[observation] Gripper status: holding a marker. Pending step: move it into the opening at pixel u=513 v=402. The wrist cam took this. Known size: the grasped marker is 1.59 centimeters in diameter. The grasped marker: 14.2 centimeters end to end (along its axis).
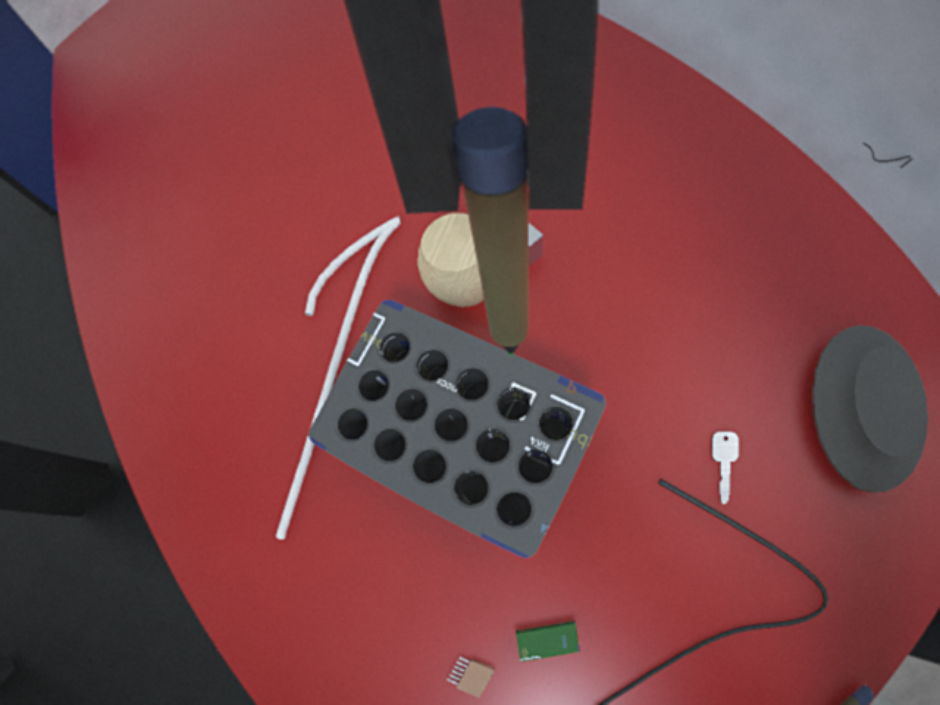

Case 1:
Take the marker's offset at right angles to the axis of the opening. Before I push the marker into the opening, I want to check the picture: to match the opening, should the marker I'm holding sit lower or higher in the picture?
lower
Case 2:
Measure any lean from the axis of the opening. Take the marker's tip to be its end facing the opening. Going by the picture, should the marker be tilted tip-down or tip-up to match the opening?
tip-up
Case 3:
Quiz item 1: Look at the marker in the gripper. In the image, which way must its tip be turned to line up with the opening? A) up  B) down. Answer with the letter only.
A
